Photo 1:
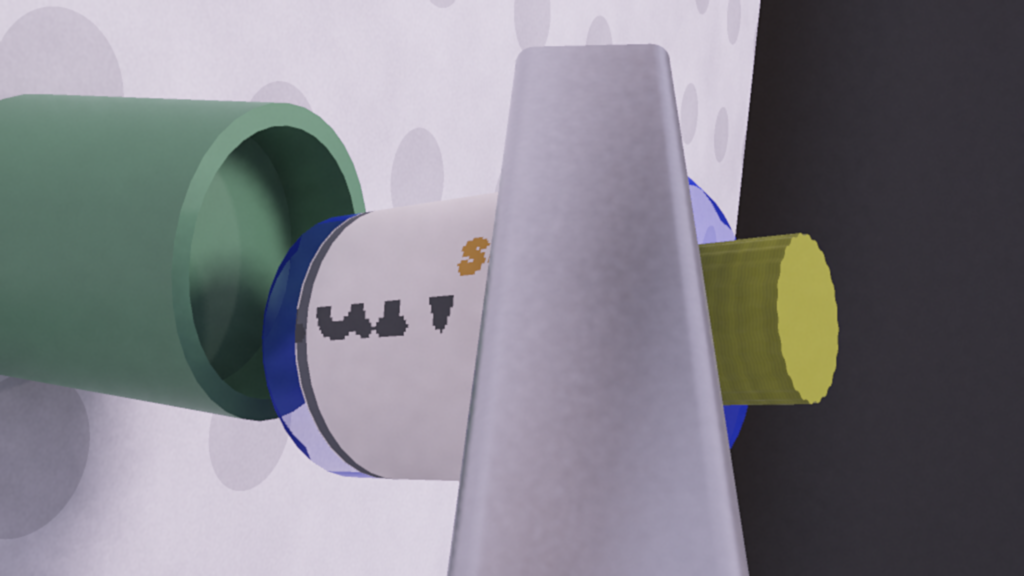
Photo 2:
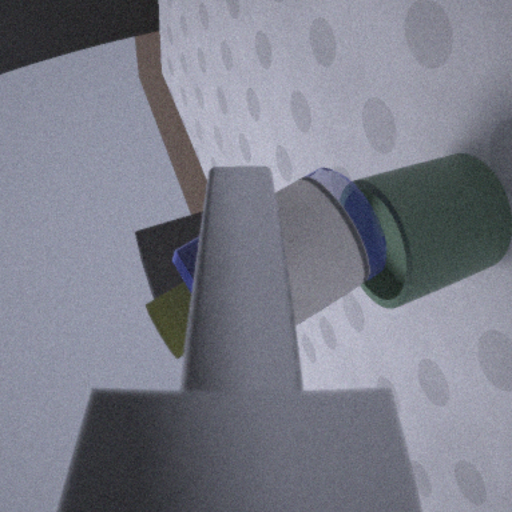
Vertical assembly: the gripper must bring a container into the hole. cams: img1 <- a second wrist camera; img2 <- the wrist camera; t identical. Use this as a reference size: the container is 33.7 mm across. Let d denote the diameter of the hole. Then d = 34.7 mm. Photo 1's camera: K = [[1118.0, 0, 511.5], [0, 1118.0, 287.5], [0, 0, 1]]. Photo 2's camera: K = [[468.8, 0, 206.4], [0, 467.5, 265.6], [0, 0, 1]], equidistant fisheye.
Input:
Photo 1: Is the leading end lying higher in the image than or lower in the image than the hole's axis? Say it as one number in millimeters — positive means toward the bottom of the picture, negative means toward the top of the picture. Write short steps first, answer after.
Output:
Leading end at [349, 346], hole at [282, 263]
Gap along the axis ≈ 7.0 mm
Pushed straight in, it lands at [304, 339]
Its miss has a component of 73.0 px toward the bottom of the picture
Scale that way ≈ 7.71 px/mm
Offset = 73.0 / 7.71 = 9.5 mm
Answer: 9.5

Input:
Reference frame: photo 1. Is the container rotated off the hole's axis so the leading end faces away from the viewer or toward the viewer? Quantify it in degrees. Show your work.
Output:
If it were straight, the container would be seen about 58° from end-on
It's seen about 47° from end-on
Its tail end leans 58 - 47 = 11° toward the viewer, so its leading end points away from the viewer
Answer: 11° away

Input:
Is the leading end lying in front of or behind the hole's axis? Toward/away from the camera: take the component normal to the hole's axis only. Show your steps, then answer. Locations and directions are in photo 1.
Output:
Photo 1: leading end at [349, 346], hole at [282, 263]
Photo 2: leading end at [353, 217], hole at [371, 245]
Let g be the gap along the axis, d the offset away from photo 1's camera, and s the offset downward in photo 1
s ≈ 9.5 mm
In photo 1 it looks 9.6 mm out along the axis: 0.81 g + 0.59 d - 0.02 s = 9.6
In photo 2 it looks -9.0 mm across the axis (down is positive): -0.98 d - 0.22 s = -9.0
Solving: g = 7.0 mm, d = 7.1 mm
Answer: behind

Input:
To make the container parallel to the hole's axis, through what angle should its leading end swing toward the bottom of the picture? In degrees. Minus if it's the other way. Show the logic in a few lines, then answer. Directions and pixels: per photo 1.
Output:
Leading end at [349, 346]
50 mm back along its center line: [701, 324]
If it were straight, that would be at [728, 400]
The difference has a component of 71.9 px toward the top of the picture
At about 9.27 px/mm, that's 71.9 / 9.27 = 7.8 mm
Its tail end leans asin(7.8 / 50) = 9° that way, so its leading end points toward the bottom of the picture
Answer: -9
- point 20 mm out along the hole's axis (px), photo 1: [419, 278]
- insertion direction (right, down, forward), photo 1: [-0.90, -0.10, 0.42]
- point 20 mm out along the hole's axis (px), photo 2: [314, 264]
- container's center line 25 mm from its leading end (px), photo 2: [279, 262]
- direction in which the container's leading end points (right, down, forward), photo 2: [0.86, -0.50, 0.06]
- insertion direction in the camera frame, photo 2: [0.94, -0.29, 0.16]
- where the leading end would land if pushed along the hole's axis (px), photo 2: [373, 211]

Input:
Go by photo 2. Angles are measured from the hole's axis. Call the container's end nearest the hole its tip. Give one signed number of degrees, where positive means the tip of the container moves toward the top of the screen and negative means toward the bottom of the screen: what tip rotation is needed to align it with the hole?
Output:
-13

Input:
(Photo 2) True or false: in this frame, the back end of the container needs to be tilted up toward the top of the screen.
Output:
True
